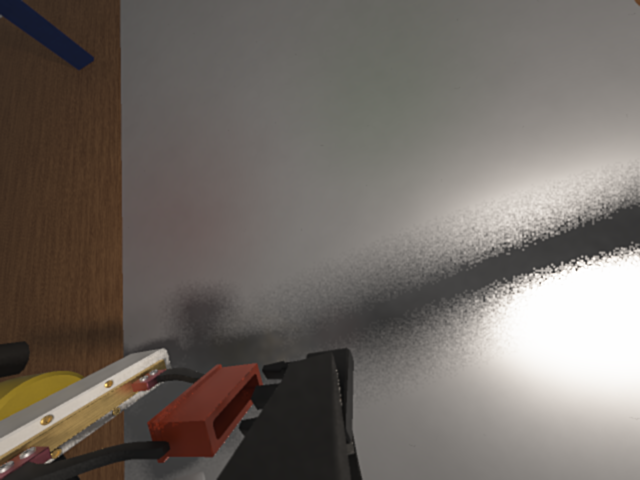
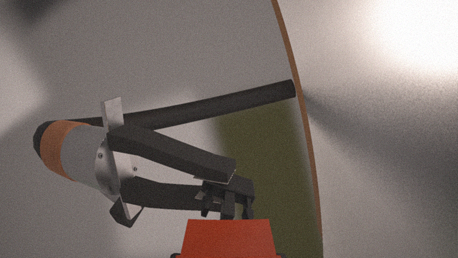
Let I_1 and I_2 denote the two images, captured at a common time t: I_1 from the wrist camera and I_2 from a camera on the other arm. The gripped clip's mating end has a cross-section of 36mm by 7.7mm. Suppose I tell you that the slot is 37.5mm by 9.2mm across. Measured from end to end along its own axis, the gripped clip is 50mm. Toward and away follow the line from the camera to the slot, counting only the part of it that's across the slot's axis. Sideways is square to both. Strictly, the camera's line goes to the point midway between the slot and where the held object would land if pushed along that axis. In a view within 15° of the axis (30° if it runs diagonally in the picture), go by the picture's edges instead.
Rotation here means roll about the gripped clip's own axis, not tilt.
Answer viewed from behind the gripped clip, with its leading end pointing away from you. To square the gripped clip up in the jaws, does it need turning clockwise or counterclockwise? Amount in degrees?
Clockwise, 21 degrees

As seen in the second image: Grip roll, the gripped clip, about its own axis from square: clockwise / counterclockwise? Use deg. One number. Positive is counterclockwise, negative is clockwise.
-21

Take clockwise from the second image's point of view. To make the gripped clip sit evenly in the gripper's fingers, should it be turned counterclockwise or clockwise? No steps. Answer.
Counterclockwise

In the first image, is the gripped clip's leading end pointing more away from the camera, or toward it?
Away
